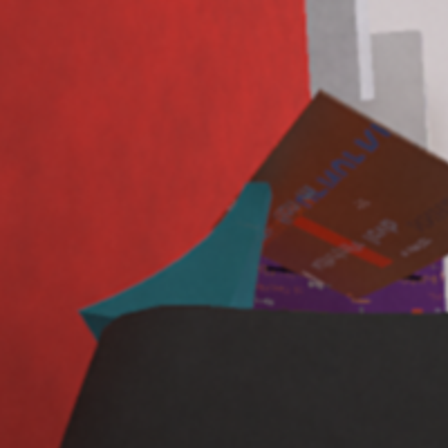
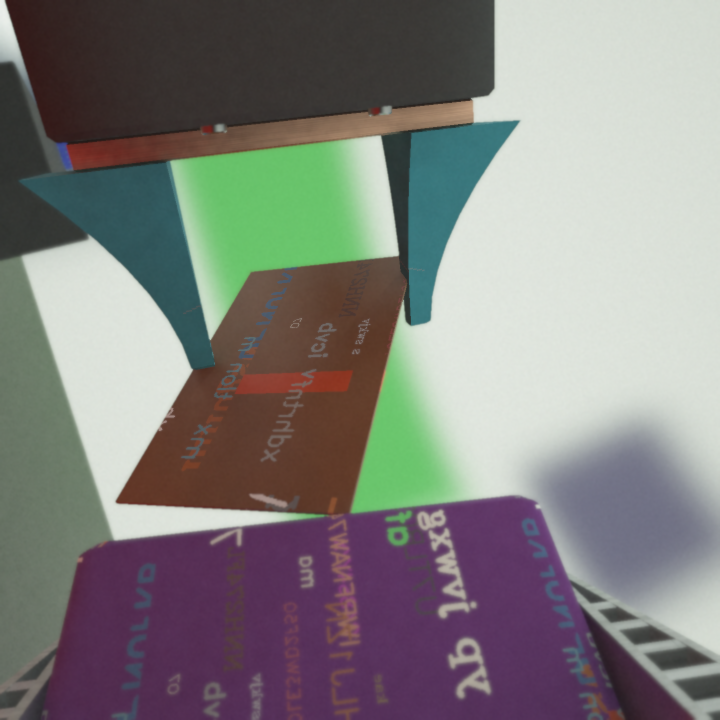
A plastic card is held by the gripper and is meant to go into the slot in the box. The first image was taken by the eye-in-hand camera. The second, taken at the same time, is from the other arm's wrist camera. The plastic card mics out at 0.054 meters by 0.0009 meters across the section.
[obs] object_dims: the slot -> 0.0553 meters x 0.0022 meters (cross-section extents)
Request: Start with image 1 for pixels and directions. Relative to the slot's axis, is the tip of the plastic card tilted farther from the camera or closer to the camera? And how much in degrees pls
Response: 4 deg closer
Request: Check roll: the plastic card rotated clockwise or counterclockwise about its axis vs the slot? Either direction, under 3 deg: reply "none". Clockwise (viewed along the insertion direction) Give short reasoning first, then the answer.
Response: Across its tip, its midline runs from (215,230) to (353,297)
Matched to the slot, that would run from (209,250) to (355,278)
So it's rolled about 16° clockwise
Answer: Clockwise
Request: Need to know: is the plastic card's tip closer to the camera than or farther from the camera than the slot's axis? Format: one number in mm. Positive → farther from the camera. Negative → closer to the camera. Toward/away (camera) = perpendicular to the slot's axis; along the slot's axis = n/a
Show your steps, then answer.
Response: Image 1: tip at (285,266), slot at (344,274)
Image 2: tip at (223,509), slot at (331,560)
Let g be the gap along the axis, d the offset away from image 1's camera, and s the offset to the right in image 1
s ≈ -20.0 mm
In image 1 it looks -5.0 mm out along the axis: 0.3 g + 0.94 d + 0.16 s = -5.0
In image 2 it looks 12.3 mm out along the axis: 0.91 g - 0.4 d + 0.06 s = 12.3
Solving: g = 12.3 mm, d = -5.8 mm
Answer: -5.8
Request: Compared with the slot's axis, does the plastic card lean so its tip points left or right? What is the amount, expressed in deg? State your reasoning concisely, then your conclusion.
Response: Tip at (285,266)
50 mm back along its center line: (354,216)
If it were straight, that would be at (288,208)
The difference has a component of 65.9 px right
At about 4.04 px/mm, that's 65.9 / 4.04 = 16.3 mm
Its rear end leans asin(16.3 / 50) = 19° that way, so its tip points left
Answer: 19 deg left
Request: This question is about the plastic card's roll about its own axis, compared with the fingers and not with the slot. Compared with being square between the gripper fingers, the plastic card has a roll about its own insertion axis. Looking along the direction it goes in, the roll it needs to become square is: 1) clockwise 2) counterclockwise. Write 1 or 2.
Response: 2
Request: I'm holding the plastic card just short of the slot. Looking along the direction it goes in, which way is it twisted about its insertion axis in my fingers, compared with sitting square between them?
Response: Clockwise
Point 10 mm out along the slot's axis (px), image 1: (348,266)
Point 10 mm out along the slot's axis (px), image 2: (327,513)
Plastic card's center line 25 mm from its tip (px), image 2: (263,414)
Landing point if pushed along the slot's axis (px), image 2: (220,568)
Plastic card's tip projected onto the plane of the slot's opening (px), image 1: (285,276)
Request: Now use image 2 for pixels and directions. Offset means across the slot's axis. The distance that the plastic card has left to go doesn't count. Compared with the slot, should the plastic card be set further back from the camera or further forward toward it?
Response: Further back
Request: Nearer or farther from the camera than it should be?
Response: nearer
